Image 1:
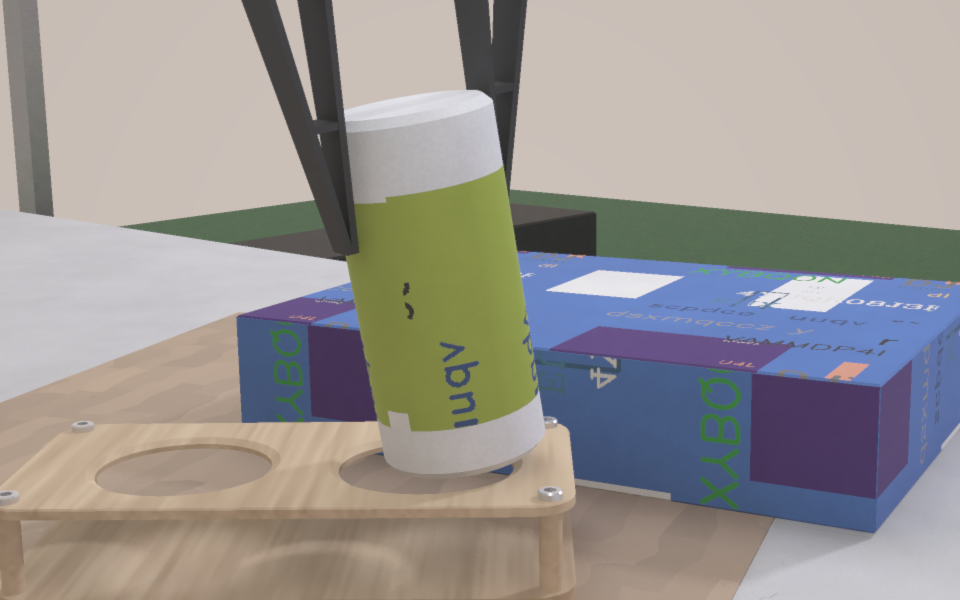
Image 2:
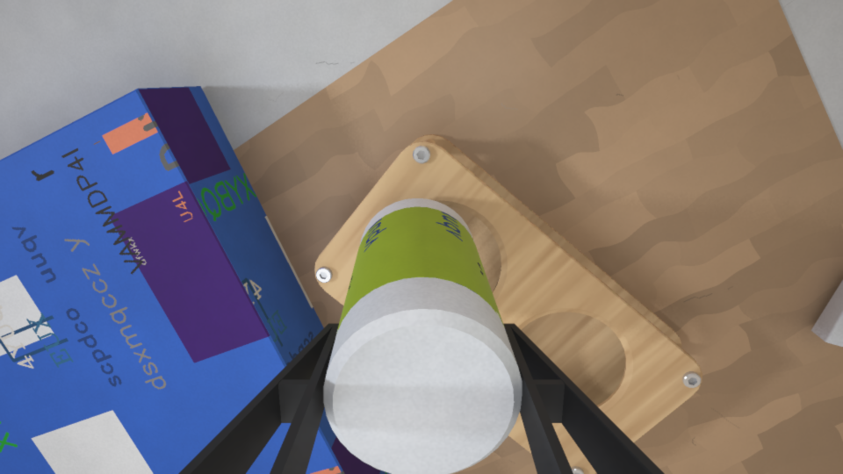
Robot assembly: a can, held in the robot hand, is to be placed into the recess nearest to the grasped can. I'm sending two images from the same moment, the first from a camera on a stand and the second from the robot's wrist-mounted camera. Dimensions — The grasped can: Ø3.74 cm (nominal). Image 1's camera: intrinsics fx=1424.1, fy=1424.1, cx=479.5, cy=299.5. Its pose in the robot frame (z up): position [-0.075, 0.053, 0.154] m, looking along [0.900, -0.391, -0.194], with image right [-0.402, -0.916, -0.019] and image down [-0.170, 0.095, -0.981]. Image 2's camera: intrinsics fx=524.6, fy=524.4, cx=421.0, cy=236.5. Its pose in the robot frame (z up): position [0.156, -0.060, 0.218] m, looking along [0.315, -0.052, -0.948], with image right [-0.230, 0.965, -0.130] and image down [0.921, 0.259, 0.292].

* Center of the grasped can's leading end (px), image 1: (466, 449)
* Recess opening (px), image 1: (426, 462)
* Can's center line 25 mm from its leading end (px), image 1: (448, 346)
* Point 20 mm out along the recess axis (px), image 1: (424, 378)
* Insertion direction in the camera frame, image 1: [0.02, 0.98, 0.19]
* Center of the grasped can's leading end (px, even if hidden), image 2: (417, 251)
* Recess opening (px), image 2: (440, 265)
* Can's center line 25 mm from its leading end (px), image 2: (418, 282)
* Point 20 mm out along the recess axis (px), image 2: (434, 288)
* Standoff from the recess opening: 3.0 mm
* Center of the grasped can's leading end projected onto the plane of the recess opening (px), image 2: (418, 248)
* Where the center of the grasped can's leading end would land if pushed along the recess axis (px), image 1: (466, 461)

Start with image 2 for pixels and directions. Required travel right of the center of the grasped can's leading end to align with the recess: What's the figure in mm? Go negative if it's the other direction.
8.8

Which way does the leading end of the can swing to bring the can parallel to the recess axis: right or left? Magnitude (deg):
9° right

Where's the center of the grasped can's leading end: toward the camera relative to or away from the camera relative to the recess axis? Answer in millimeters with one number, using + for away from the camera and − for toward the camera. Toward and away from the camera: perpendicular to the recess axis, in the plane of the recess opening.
-2.8

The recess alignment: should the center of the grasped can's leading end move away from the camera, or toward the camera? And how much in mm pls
2.8 mm away
